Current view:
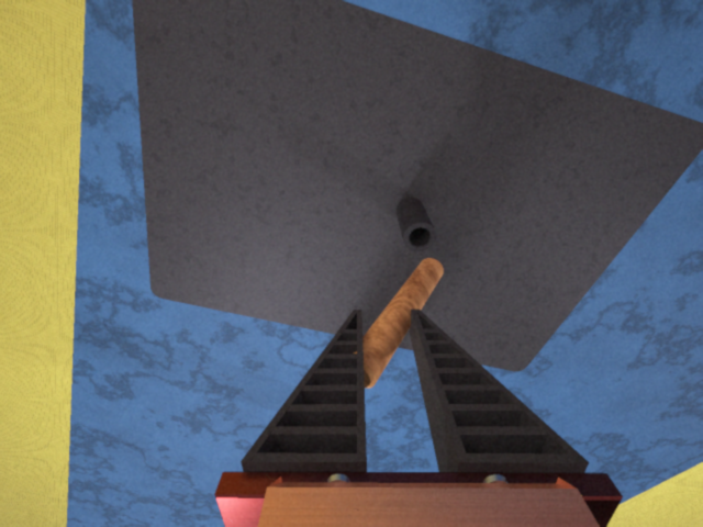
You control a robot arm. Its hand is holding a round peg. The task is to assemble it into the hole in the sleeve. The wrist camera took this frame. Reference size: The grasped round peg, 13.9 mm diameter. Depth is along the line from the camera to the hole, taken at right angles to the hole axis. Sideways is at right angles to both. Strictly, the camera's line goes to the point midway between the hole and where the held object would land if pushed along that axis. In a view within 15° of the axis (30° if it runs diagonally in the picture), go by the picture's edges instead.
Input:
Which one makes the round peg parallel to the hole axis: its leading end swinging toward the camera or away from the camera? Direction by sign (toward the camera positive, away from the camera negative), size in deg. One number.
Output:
14
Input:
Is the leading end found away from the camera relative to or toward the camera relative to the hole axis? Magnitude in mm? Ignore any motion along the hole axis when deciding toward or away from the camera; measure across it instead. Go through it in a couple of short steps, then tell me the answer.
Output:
Leading end at (432, 268), hole at (419, 237)
Gap along the axis ≈ 40.5 mm
Pushed straight in, it lands at (420, 236)
Its miss has a component of 1.2 px toward the camera
Scale that way ≈ 1.29 px/mm
Offset = 1.2 / 1.29 = 0.9 mm
Answer: toward, 0.9 mm
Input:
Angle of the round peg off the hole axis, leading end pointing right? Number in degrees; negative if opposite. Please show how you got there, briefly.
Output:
Leading end at (432, 268)
50 mm back along its center line: (398, 316)
If it were straight, that would be at (454, 328)
The difference has a component of 48.5 px left
At about 2.25 px/mm, that's 48.5 / 2.25 = 21.6 mm
Its tail end leans asin(21.6 / 50) = 26° that way, so its leading end points right
Answer: 26
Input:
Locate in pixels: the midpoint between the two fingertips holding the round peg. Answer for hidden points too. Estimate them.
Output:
(386, 321)
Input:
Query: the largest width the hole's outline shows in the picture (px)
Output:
22 px
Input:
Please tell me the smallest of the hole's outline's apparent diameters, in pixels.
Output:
18 px
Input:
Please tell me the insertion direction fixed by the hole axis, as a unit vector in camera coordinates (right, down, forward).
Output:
[0.01, -0.52, 0.85]
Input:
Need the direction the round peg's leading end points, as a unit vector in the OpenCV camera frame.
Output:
[0.49, -0.43, 0.75]
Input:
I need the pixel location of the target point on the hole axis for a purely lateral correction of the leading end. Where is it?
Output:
(431, 269)
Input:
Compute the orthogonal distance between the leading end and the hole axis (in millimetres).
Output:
1.0 mm
